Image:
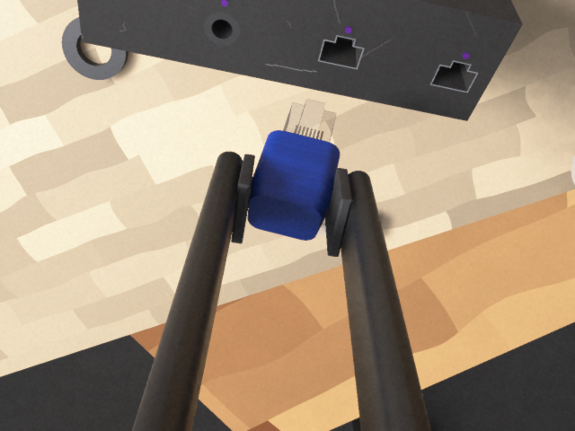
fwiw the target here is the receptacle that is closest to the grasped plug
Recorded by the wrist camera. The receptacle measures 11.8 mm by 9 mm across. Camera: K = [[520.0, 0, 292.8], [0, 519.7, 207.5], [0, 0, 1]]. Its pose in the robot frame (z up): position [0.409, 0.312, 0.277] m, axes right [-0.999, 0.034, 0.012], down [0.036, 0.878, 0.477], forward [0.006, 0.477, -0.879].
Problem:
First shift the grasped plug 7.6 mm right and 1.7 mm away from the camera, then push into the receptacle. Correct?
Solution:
No. Tilt the grasped plug's back end 8° right, pivoting on its tip. Turn it 3° clockwise, as seen from its back end. Then make that move, and push it straight in.
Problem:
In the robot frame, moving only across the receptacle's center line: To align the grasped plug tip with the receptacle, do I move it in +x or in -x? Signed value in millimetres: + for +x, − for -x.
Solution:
-7.5
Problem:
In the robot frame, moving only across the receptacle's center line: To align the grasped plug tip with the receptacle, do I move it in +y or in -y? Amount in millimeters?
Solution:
1.8 mm +y
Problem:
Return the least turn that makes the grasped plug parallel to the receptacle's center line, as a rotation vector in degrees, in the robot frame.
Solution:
[-1, -8, 3]
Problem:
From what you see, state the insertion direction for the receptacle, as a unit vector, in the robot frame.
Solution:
[-0.08, -0.32, -0.94]
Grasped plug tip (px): [312, 117]
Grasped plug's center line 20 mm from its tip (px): [297, 168]
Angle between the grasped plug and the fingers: 19°
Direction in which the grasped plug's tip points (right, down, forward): [0.20, -0.71, 0.67]
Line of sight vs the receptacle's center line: 31°
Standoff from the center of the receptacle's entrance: 33.2 mm
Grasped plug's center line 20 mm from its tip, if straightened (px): [309, 170]
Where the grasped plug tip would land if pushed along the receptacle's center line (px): [316, 49]
